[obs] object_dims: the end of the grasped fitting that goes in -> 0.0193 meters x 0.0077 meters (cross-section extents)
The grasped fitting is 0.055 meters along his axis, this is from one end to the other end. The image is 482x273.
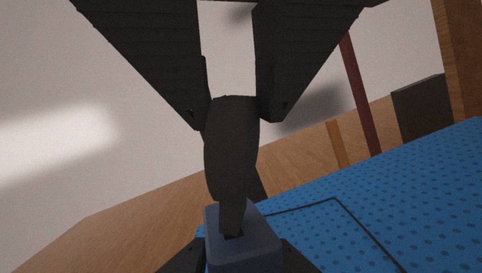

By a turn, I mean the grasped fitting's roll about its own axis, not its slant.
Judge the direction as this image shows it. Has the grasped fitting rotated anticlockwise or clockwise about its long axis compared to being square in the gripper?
clockwise
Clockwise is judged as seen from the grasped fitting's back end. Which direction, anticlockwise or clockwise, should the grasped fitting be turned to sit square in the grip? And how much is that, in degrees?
anticlockwise, 27°
